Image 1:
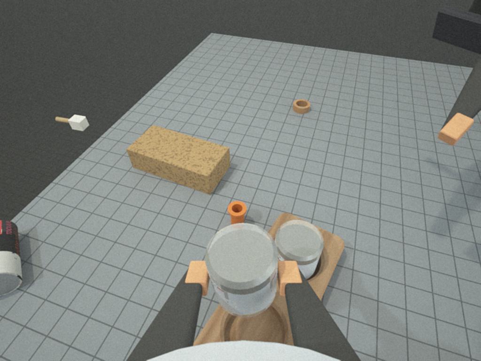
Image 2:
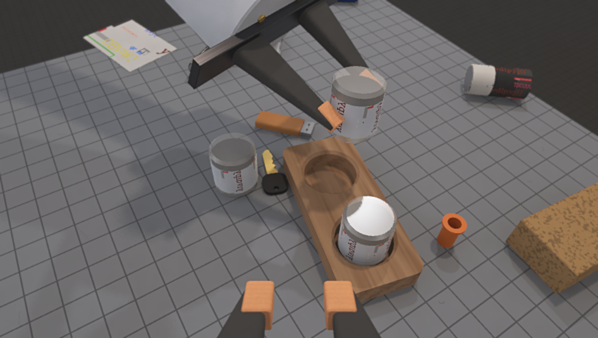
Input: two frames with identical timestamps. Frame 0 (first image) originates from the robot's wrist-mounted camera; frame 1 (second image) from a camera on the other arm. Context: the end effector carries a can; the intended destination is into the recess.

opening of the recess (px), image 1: (254, 329)
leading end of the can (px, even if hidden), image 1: (245, 287)
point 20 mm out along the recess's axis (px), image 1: (255, 317)
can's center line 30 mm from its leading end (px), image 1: (241, 258)
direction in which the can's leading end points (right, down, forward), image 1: [0.06, 0.68, 0.73]
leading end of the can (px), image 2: (350, 128)
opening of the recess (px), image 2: (330, 171)
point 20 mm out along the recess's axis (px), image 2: (332, 151)
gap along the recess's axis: 42 mm
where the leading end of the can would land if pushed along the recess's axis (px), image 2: (343, 172)
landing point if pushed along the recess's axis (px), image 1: (245, 315)

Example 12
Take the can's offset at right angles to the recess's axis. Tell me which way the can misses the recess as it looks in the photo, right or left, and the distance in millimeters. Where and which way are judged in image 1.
Left, 6 millimeters

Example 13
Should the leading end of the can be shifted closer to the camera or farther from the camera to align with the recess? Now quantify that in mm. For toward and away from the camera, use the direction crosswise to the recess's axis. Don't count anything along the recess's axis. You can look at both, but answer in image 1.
closer, 8 mm

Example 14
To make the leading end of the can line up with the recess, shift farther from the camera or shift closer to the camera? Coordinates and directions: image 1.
closer

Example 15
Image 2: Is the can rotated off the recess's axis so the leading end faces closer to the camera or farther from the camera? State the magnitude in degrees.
closer, 3°

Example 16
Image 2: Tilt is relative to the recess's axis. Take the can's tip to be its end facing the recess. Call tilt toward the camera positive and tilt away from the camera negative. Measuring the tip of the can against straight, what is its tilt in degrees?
+3°
